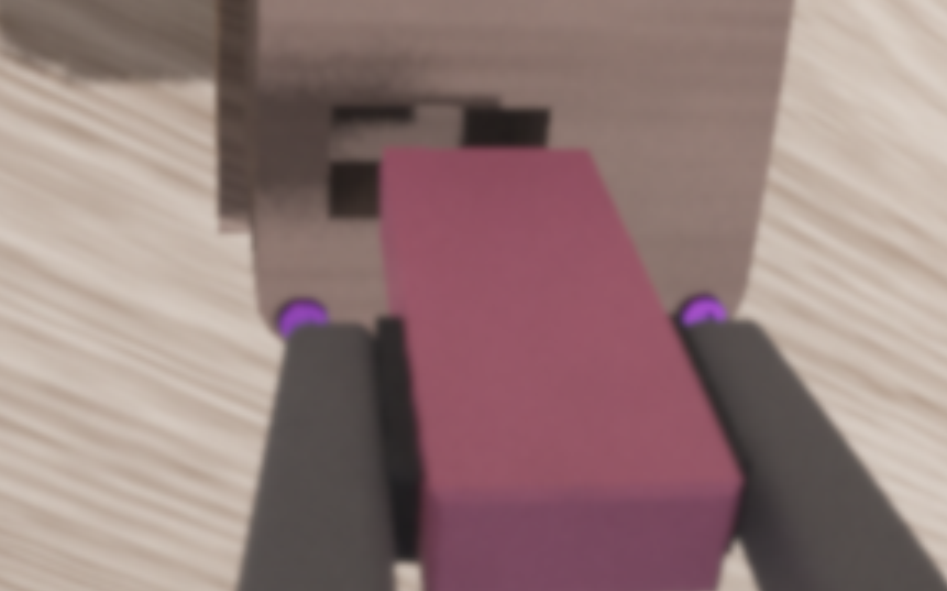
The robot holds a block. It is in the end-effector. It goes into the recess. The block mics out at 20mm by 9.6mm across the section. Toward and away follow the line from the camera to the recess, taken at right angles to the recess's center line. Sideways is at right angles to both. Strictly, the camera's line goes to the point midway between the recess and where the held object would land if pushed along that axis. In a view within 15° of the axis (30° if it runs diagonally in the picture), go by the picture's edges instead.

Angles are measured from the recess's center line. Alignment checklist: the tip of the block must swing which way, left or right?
left
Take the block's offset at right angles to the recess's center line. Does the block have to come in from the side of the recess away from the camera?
No
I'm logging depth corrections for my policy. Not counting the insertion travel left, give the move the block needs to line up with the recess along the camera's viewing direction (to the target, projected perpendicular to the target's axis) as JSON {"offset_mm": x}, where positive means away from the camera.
{"offset_mm": 2}
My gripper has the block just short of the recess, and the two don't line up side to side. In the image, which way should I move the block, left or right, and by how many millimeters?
Left, 3 mm
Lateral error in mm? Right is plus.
3 mm
